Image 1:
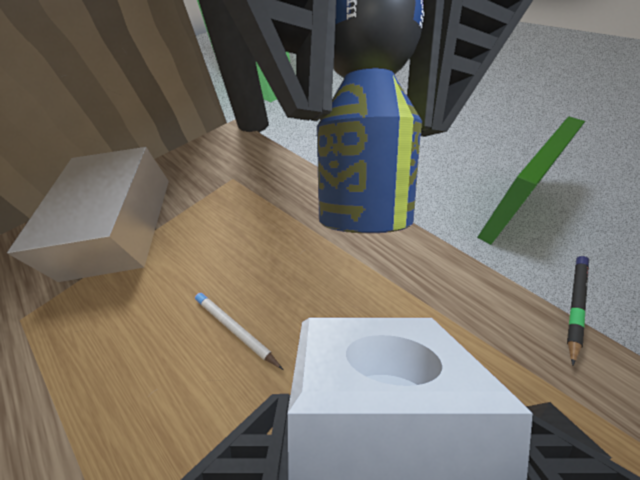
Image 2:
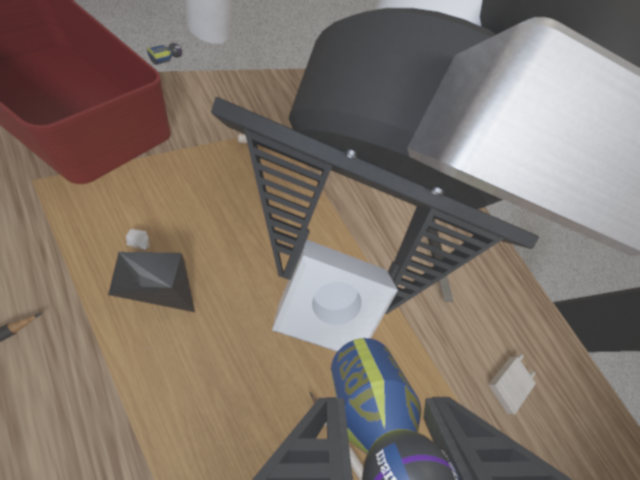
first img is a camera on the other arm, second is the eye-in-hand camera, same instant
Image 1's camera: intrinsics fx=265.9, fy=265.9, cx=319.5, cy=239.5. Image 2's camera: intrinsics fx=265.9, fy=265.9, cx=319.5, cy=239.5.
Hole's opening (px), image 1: (391, 356)
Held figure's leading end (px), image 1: (364, 222)
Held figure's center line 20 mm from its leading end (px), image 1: (367, 110)
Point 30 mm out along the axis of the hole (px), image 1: (396, 209)
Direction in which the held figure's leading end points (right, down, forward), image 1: [0.02, 0.96, 0.28]
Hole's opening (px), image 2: (336, 304)
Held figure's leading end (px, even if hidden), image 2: (361, 365)
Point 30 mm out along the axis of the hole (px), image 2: (344, 365)
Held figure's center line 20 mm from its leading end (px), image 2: (385, 425)
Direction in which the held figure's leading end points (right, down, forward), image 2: [-0.10, -0.17, 0.98]
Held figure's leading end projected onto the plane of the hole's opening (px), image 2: (350, 310)
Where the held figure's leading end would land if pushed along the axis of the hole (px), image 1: (362, 354)

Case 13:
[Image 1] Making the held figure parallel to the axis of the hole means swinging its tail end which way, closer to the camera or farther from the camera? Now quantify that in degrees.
10.7° farther

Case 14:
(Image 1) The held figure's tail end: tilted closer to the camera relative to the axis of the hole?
Yes
